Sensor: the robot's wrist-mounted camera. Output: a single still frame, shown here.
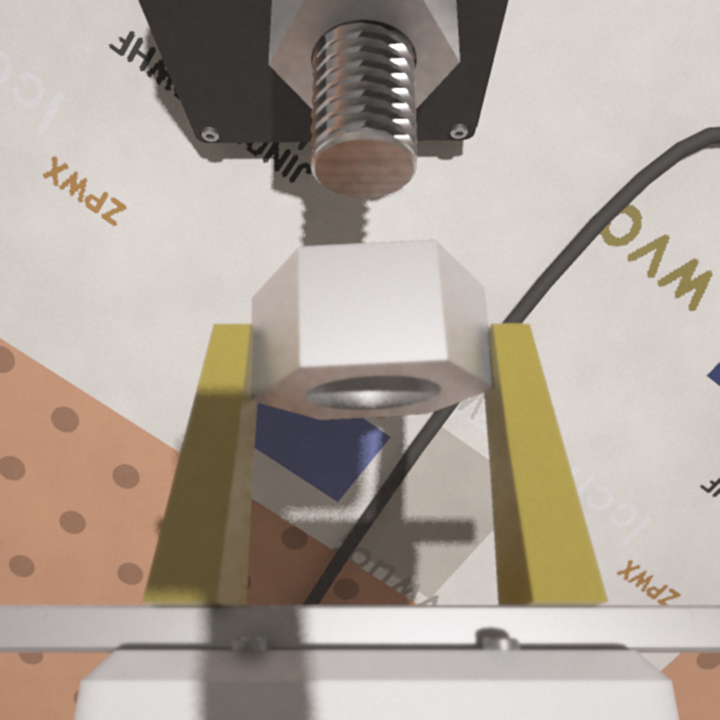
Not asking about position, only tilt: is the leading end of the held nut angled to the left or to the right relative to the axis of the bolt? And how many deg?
3° left
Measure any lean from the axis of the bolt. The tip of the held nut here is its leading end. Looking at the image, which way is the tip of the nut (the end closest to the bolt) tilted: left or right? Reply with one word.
left
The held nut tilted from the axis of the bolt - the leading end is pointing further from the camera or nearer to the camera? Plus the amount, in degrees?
0°
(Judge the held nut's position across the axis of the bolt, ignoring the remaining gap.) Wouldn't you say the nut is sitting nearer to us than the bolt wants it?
Yes
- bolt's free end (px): [364, 170]
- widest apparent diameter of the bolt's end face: 100 px
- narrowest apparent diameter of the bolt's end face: 59 px
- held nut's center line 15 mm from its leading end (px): [371, 365]
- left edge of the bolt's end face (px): [314, 171]
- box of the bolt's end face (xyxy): [314, 139, 414, 198]
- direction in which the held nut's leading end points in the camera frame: [-0.05, -0.95, 0.30]
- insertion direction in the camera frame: [0.00, -0.95, 0.30]
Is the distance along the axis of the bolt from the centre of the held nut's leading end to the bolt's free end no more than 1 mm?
no
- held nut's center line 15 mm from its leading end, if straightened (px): [368, 366]
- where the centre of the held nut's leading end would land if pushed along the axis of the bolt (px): [367, 148]
